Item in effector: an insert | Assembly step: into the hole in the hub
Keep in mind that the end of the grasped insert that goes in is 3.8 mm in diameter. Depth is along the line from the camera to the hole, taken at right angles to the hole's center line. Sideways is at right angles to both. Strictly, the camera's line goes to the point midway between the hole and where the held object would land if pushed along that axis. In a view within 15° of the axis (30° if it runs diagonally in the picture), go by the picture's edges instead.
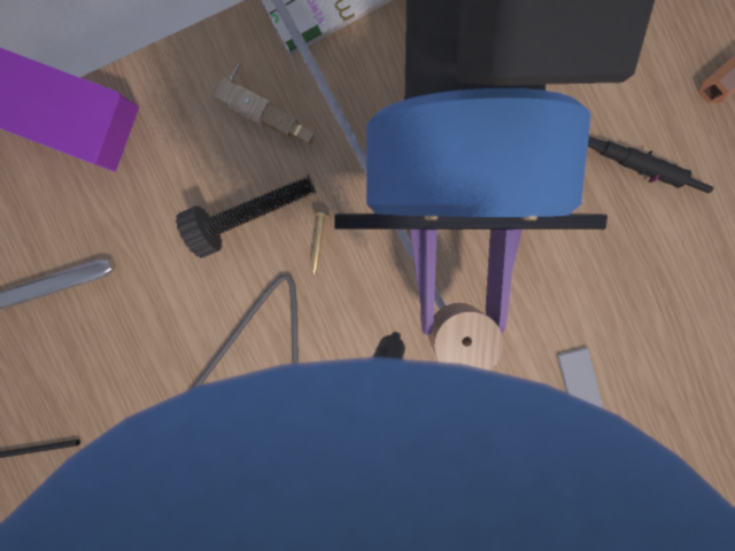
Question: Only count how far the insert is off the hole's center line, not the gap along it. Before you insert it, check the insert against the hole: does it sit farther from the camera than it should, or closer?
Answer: Closer
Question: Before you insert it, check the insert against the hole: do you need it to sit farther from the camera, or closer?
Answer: Farther
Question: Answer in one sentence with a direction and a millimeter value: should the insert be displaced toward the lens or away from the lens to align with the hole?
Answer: It should be displaced 15 mm away from the lens.
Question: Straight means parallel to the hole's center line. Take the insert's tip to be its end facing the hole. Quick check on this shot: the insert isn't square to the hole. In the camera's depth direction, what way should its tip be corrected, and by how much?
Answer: Toward the camera, 5°
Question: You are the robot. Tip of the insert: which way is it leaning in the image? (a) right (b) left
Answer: a
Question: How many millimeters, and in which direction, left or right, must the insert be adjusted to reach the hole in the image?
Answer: 23 mm, right
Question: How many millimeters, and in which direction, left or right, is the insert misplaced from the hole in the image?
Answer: 23 mm, left
